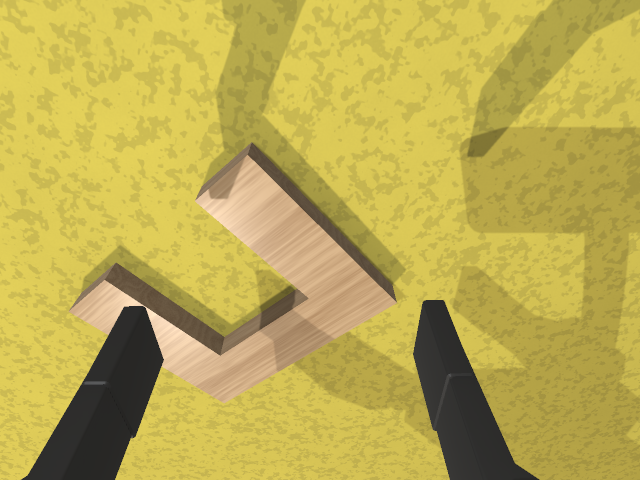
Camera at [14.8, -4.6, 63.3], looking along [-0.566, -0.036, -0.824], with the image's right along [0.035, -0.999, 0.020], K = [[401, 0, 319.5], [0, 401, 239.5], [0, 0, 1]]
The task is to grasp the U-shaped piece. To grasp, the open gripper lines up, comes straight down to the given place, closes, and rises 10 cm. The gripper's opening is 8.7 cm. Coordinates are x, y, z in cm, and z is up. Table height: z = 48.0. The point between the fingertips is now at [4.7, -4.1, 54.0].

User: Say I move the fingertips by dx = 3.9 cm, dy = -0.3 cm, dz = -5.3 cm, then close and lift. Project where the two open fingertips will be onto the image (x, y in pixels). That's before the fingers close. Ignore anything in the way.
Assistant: [186, 161] and [411, 157]

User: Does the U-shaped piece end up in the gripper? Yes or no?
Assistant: No
